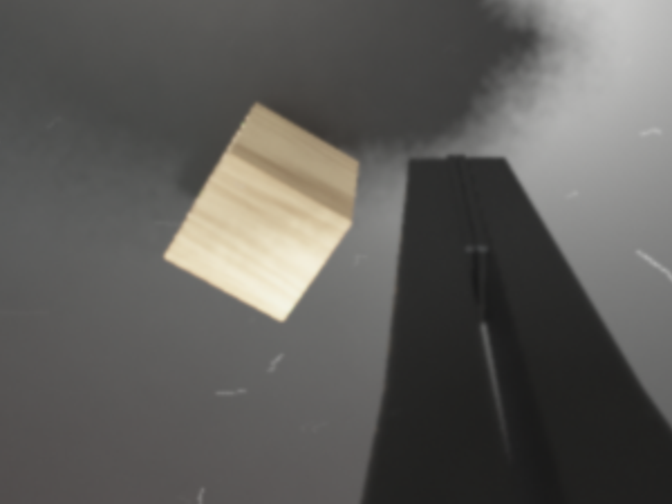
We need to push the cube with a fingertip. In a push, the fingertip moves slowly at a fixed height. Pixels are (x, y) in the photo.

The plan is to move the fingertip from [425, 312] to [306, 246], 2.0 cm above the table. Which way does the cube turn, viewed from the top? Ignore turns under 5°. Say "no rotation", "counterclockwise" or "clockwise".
no rotation
